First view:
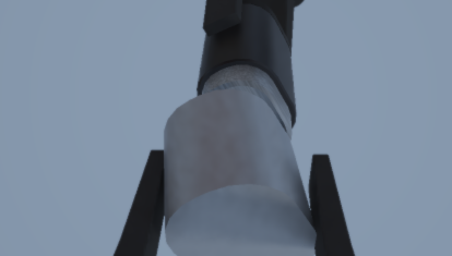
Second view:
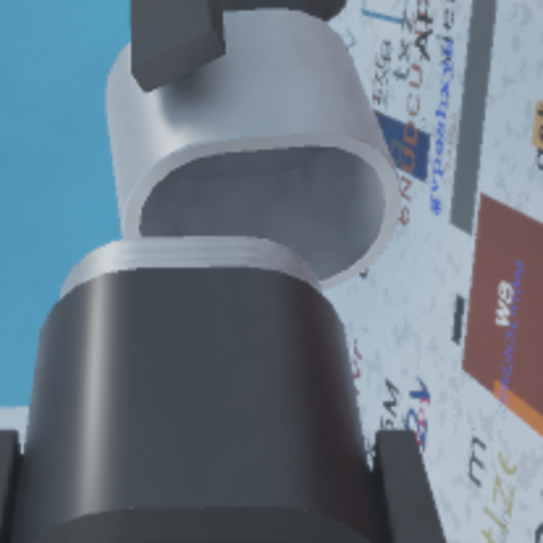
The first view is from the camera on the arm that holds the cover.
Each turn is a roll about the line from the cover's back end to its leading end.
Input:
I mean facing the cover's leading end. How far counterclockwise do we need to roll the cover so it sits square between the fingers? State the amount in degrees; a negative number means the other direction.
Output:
27
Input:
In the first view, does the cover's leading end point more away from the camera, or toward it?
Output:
Away
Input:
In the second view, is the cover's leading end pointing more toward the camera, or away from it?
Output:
Toward
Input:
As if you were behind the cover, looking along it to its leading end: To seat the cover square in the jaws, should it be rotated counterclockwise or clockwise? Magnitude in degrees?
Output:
27° clockwise
